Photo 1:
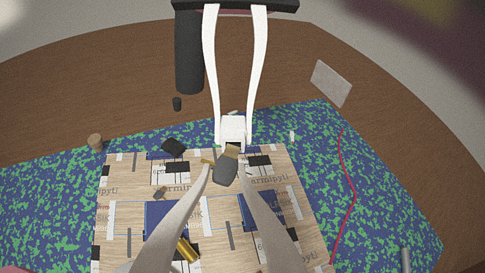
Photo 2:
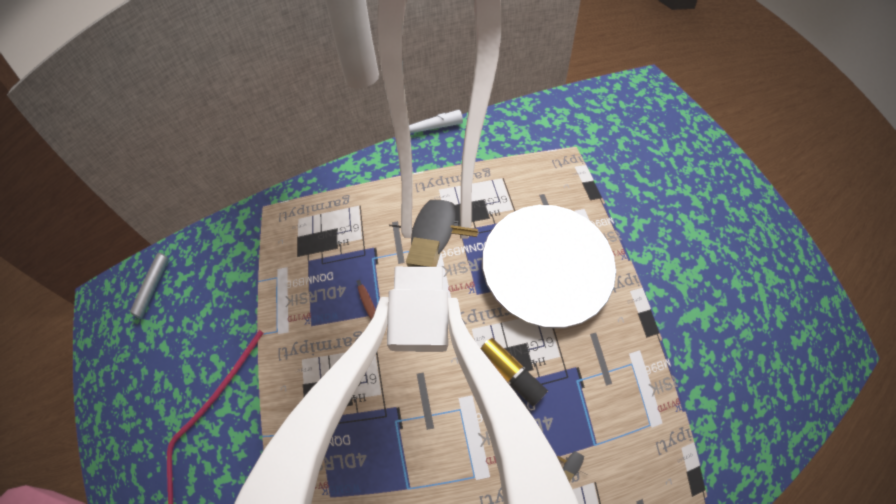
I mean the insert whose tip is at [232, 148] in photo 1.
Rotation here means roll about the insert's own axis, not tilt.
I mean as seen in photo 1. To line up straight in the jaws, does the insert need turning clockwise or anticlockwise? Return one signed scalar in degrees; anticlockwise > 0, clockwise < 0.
+10
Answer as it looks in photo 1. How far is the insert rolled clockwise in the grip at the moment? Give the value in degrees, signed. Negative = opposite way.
+10
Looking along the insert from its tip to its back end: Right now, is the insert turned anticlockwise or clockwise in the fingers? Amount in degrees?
anticlockwise, 10°
